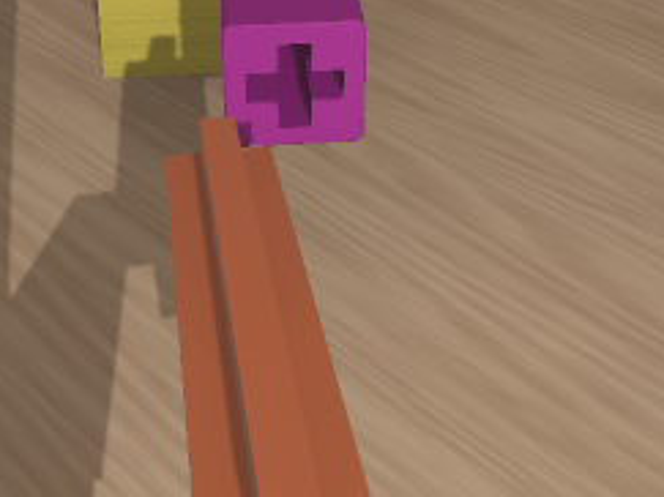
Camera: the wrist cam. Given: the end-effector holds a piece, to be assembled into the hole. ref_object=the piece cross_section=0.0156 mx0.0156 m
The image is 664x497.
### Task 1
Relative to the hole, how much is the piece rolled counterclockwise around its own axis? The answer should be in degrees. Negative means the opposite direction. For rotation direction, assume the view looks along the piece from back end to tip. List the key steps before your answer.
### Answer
Across its tip, its midline runs from (166, 172) to (270, 161)
Matched to the hole, that would run from (166, 172) to (270, 161)
So it's rolled about 0°
So: 0

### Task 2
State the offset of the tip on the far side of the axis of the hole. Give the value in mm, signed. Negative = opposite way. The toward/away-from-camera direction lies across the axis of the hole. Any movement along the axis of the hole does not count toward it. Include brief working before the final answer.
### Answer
Tip at (218, 166), hole at (294, 86)
Gap along the axis ≈ 18.0 mm
Pushed straight in, it lands at (218, 96)
Its miss has a component of 3.6 px to the far side
Scale that way ≈ 5.17 px/mm
Offset = 3.6 / 5.17 = 0.7 mm
So: 0.7

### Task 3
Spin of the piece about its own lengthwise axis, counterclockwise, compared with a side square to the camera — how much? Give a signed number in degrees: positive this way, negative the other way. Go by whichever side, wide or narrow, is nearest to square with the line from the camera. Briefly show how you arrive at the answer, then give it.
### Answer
Across its tip, its midline runs from (166, 172) to (270, 161)
Square to the camera, that would run from (166, 178) to (270, 155)
So it's rolled about 7° clockwise
So: -7

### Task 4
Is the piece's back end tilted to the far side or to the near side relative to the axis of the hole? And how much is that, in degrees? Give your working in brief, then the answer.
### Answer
If it were straight, the piece would be seen about 38° from end-on
It's seen about 28° from end-on
Its back end leans 38 - 28 = 10° to the near side, so its tip points to the far side
So: Near side, 10°

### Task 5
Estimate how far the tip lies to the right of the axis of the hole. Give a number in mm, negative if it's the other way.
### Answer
-12.6

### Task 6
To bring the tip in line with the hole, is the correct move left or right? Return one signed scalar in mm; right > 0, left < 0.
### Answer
12.6
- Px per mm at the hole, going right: 6.1
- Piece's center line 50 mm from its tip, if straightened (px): (222, 470)
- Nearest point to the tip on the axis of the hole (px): (303, 155)
